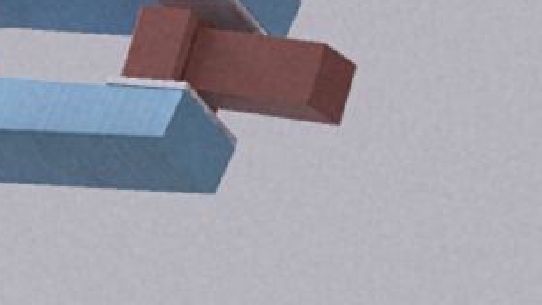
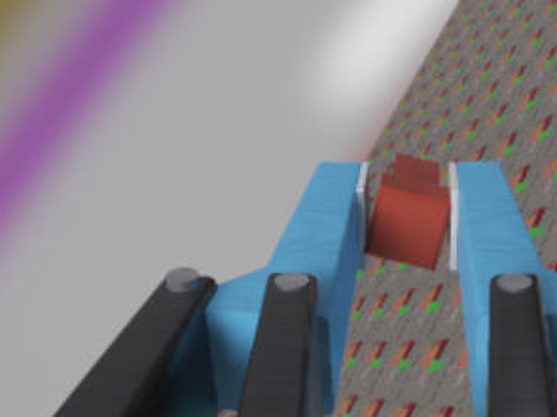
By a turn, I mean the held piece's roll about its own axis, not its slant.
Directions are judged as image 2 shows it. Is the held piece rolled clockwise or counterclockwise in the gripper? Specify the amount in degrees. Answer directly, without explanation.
14 degrees clockwise
